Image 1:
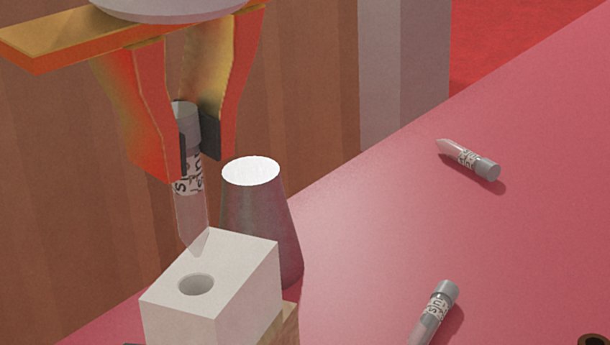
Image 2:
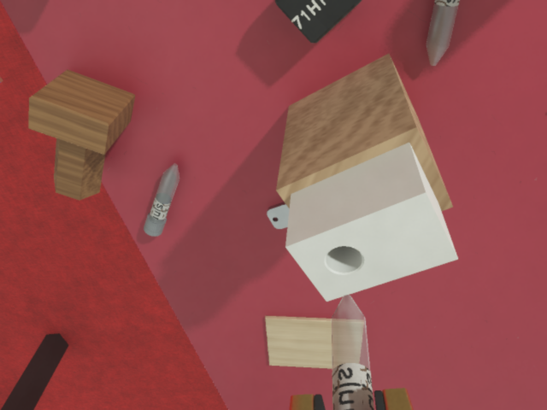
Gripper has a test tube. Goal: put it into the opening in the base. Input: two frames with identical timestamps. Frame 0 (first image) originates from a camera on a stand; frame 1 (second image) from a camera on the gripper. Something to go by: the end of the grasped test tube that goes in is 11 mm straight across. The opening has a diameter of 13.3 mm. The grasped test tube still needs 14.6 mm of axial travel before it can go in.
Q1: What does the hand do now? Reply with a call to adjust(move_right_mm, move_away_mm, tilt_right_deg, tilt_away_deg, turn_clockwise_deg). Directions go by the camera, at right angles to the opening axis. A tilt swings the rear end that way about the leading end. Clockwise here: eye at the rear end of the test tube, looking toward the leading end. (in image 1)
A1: adjust(-1.9, 2.6, 0, 0, 0)
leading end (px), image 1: [197, 255]
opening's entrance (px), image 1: [195, 283]
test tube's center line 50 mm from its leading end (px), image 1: [181, 135]
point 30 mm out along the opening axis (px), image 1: [186, 217]
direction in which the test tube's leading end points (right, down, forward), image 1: [0.05, 0.86, 0.50]
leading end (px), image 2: [347, 297]
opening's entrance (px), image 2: [344, 260]
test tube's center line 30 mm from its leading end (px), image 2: [351, 376]
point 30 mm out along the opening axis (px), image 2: [347, 327]
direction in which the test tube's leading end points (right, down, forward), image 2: [0.09, -0.59, 0.80]
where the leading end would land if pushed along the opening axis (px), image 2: [345, 267]
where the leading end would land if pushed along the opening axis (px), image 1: [201, 287]
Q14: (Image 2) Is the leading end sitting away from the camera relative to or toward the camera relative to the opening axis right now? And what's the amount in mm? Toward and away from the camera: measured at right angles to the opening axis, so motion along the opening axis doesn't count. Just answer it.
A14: away, 3 mm
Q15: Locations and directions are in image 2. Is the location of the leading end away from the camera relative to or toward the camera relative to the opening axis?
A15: away
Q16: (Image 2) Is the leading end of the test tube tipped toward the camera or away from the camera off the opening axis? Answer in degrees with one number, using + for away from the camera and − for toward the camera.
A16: 0
